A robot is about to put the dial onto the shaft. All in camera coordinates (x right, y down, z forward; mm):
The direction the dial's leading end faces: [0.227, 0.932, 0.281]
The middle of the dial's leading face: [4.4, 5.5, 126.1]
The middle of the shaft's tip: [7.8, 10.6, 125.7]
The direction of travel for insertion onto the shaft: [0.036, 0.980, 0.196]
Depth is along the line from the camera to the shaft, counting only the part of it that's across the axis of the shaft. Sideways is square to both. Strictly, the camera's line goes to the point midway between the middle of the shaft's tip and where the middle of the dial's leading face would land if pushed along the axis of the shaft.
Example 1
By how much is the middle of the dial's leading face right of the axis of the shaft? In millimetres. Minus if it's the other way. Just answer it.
-3

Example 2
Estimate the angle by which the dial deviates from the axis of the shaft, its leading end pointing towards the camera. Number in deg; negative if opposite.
-6

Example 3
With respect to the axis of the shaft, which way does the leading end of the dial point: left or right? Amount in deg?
right, 11°

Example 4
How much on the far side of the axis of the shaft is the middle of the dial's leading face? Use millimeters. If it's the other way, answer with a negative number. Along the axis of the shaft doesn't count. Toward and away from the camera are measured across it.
1
